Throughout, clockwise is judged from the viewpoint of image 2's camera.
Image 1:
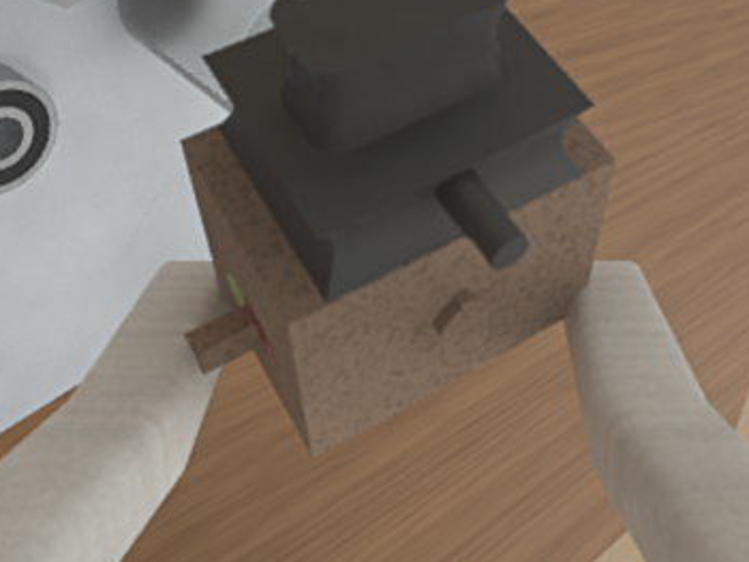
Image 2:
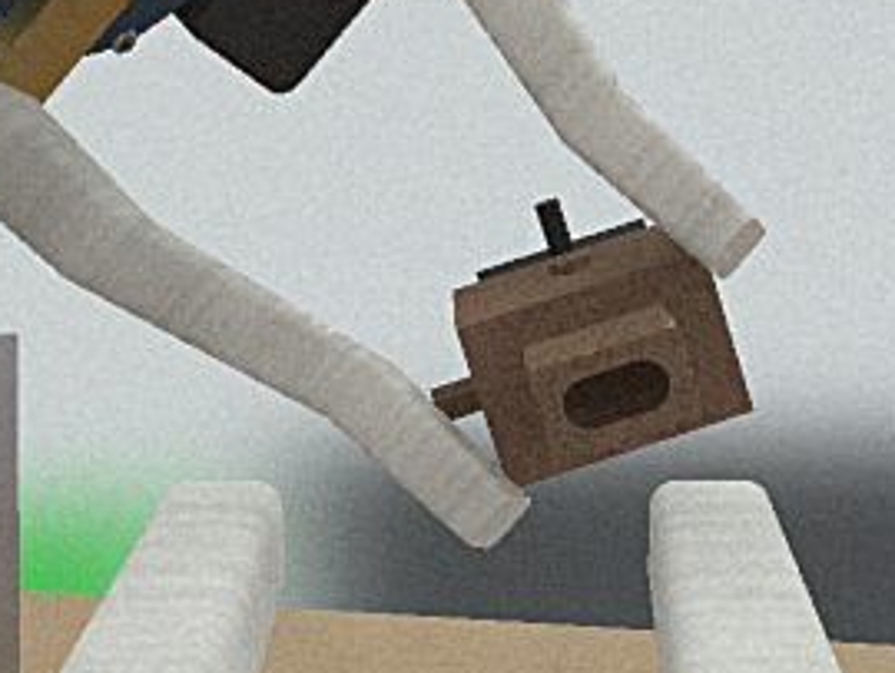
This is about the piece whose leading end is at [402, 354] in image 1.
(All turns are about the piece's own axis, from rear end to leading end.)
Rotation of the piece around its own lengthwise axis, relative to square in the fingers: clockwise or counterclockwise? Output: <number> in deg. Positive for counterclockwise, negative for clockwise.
-31
